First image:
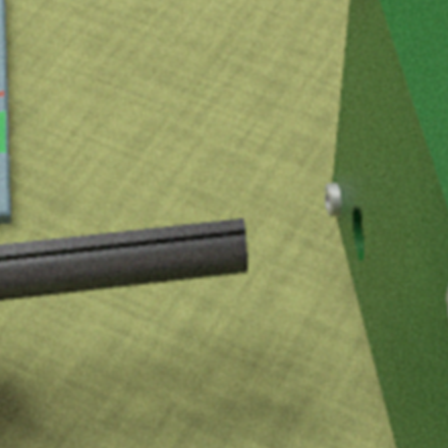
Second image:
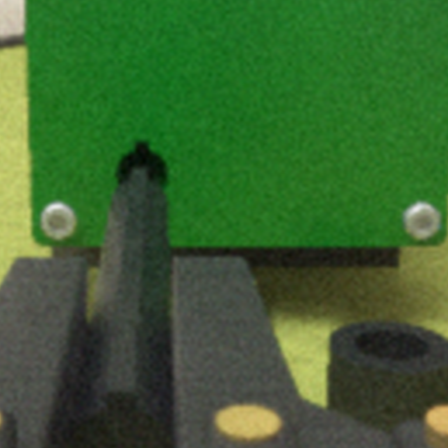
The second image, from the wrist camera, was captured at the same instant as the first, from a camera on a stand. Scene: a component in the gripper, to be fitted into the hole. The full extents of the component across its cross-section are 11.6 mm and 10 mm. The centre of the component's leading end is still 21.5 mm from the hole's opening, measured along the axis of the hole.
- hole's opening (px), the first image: [358, 233]
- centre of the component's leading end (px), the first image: [244, 246]
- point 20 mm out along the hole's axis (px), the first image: [252, 245]
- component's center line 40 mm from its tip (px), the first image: [25, 270]
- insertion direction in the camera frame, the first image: [0.99, -0.09, 0.13]
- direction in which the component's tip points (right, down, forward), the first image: [0.99, -0.09, 0.13]
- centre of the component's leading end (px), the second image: [139, 206]
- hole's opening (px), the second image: [142, 175]
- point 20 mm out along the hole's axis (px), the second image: [139, 203]
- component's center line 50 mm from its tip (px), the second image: [131, 318]
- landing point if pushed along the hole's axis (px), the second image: [141, 175]
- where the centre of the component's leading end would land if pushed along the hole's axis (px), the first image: [358, 233]
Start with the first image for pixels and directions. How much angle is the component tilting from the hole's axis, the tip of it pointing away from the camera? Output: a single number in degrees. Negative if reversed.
0
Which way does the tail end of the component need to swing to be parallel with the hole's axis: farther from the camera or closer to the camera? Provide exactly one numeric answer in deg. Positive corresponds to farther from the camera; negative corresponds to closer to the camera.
0
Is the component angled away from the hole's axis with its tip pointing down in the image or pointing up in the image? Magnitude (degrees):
0 degrees
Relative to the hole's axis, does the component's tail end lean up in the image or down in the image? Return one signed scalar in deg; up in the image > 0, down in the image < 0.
0
